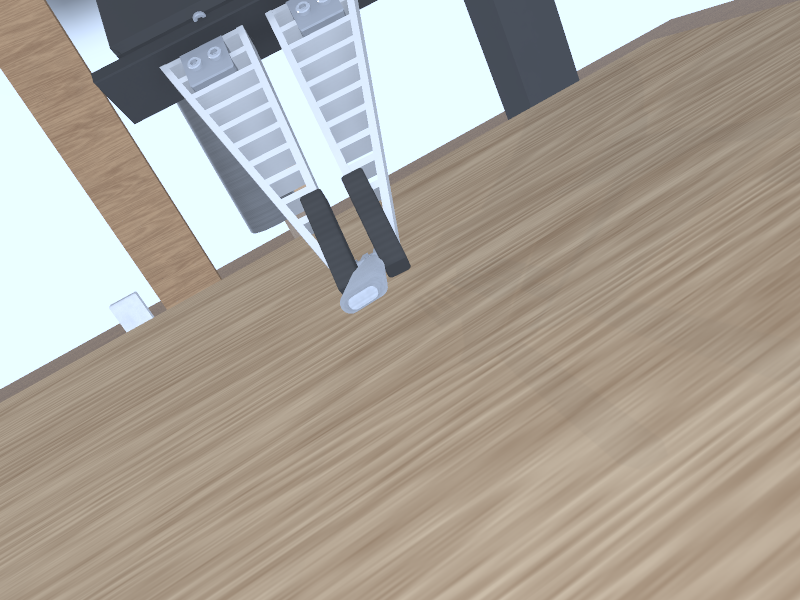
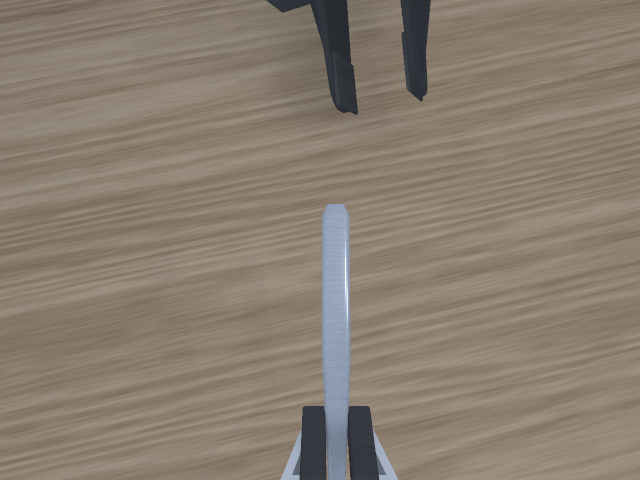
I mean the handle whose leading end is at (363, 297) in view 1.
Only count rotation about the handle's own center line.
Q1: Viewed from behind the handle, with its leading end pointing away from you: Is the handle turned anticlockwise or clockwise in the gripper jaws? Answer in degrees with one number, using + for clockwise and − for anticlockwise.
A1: +6

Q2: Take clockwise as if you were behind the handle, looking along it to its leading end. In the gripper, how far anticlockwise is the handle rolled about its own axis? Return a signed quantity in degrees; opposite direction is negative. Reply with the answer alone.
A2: -6

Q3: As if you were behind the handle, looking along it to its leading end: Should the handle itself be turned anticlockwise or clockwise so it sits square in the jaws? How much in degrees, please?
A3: anticlockwise, 6 degrees

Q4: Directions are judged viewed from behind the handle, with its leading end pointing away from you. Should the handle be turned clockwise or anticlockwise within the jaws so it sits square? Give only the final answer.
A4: anticlockwise
